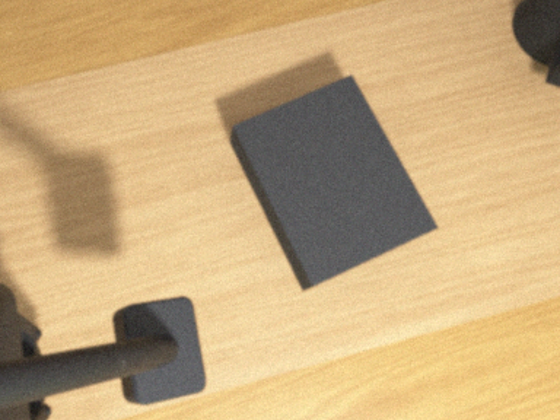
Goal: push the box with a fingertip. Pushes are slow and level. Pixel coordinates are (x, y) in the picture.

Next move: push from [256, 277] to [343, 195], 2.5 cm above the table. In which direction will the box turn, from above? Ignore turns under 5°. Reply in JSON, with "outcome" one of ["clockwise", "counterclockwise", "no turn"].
{"outcome": "counterclockwise"}
